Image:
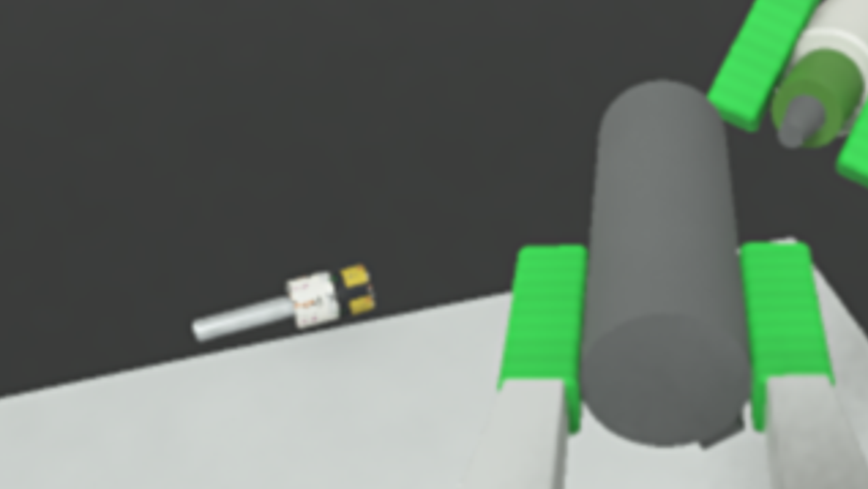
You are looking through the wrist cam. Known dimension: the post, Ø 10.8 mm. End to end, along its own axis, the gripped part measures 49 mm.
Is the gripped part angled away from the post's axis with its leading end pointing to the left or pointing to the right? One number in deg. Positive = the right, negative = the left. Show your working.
Leading end at (662,136)
30 mm back along its center line: (664,267)
If it were straight, that would be at (560,244)
The difference has a component of 97.6 px to the right
At about 8.83 px/mm, that's 97.6 / 8.83 = 11.1 mm
Its tail end leans asin(11.1 / 30) = 22° that way, so its leading end points to the left
Final answer: -22

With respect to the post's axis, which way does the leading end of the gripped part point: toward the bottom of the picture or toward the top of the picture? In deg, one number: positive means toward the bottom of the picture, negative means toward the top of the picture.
-3
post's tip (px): (790,136)
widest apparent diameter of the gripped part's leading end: 125 px
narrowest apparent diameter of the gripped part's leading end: 110 px
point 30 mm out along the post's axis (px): (713,243)
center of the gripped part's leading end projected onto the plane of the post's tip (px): (677,121)
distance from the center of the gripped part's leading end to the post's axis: 15.3 mm
